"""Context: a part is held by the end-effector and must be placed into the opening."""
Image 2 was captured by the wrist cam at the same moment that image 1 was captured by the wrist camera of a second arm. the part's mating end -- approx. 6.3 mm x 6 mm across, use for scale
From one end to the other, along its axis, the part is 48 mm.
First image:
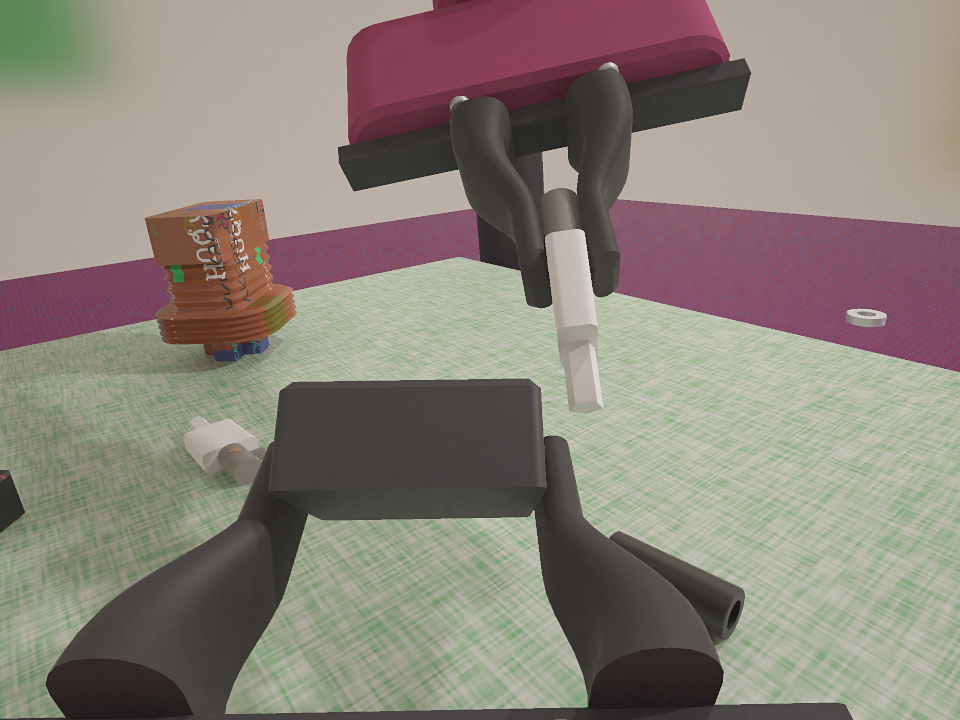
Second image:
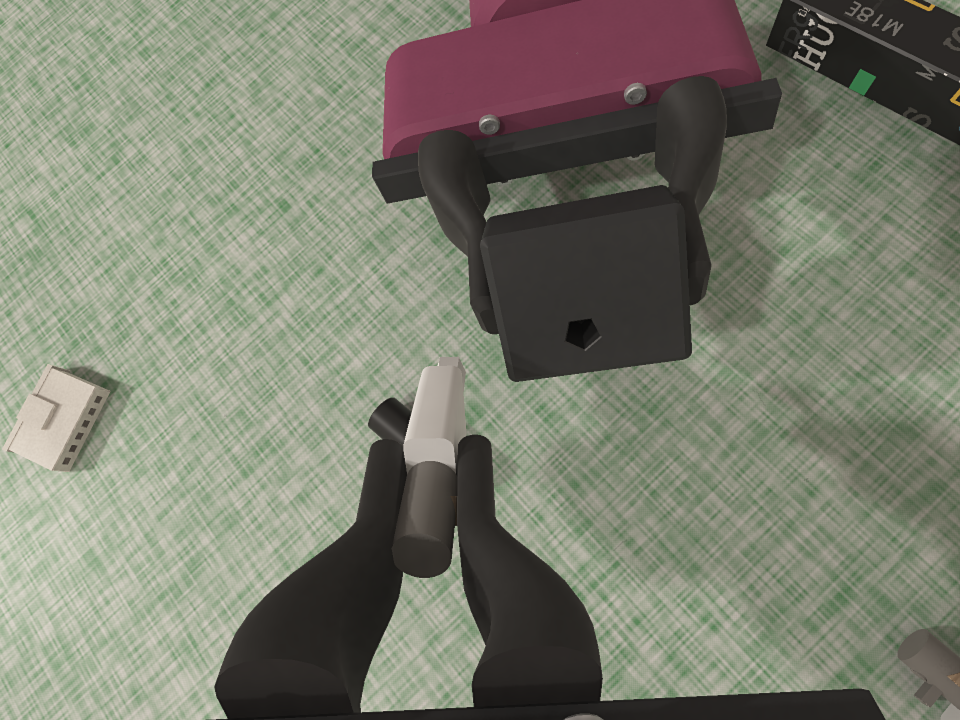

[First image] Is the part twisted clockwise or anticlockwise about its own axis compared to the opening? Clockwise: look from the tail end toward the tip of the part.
Clockwise

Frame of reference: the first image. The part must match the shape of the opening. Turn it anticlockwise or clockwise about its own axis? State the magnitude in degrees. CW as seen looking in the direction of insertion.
Anticlockwise, 9 deg

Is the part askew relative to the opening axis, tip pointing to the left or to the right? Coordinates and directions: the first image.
Right

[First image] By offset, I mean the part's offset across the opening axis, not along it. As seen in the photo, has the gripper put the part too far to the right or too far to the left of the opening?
It has put it too far to the right.

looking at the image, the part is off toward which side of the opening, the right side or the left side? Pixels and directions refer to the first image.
the right side

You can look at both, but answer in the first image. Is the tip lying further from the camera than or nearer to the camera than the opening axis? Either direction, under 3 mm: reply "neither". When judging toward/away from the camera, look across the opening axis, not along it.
Further

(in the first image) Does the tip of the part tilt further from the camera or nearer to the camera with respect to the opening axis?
Nearer

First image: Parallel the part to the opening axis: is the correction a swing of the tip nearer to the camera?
No
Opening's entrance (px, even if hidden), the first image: (435, 419)
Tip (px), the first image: (586, 408)
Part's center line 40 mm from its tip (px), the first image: (562, 232)
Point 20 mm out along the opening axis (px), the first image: (436, 318)
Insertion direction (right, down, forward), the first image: [0.02, 0.93, -0.37]
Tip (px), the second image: (450, 367)
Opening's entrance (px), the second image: (582, 334)
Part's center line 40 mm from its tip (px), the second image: (427, 513)
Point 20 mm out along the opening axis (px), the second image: (588, 385)
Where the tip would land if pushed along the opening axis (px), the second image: (451, 361)
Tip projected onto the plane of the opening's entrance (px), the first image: (587, 420)

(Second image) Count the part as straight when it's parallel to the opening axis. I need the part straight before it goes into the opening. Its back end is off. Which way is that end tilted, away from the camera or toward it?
Away from the camera.

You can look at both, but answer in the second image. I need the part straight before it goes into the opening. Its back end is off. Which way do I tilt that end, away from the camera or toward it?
Toward the camera.
